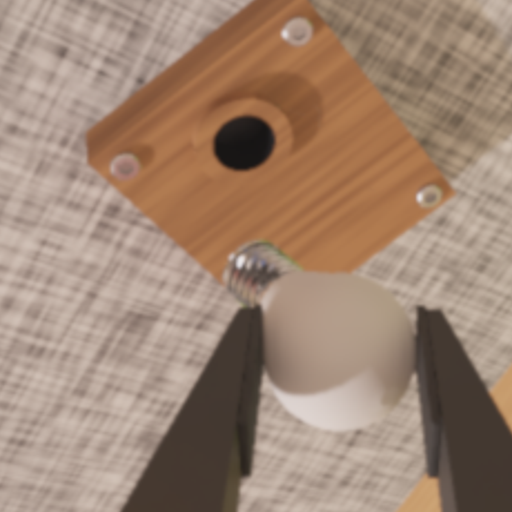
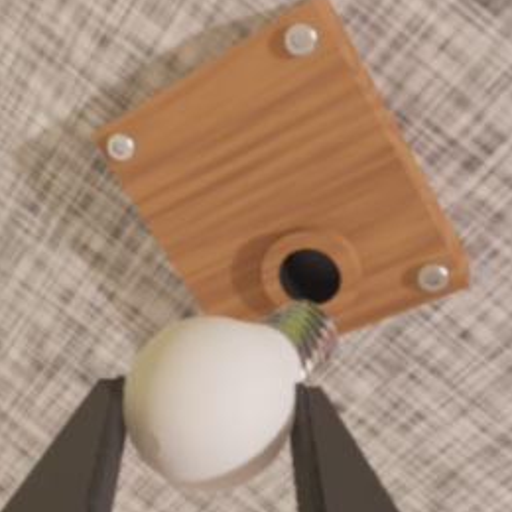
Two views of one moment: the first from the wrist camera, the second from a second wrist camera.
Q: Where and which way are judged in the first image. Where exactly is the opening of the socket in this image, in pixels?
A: [244, 143]
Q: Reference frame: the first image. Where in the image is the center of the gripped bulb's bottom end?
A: [249, 266]
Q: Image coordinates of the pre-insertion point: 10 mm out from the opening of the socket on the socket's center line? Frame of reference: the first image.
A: [253, 166]
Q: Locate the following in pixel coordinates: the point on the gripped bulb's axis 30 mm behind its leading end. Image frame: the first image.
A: [354, 363]
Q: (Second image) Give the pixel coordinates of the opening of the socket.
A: [309, 277]
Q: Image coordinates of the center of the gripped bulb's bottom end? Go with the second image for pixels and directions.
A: [309, 332]
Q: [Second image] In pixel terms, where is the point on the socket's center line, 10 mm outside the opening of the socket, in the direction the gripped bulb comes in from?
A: [300, 298]
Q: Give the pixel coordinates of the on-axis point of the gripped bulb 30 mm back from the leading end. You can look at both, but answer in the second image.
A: [192, 412]
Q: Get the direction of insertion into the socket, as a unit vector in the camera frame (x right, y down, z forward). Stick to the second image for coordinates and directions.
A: [0.29, -0.38, 0.88]
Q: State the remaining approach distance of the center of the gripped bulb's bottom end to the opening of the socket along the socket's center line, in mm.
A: 33.2 mm
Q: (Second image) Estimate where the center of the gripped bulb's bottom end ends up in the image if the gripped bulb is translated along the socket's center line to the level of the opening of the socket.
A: [338, 253]
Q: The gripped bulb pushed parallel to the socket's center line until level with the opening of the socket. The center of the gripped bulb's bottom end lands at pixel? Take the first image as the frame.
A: [220, 174]
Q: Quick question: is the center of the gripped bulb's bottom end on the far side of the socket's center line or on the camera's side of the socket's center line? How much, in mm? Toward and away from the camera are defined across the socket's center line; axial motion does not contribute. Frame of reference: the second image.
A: Camera's side, 7.8 mm
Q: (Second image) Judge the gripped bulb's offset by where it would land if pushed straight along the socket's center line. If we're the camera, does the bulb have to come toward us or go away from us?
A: away from us
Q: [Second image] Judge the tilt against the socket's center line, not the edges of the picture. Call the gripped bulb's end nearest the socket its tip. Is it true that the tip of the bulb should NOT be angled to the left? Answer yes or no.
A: no
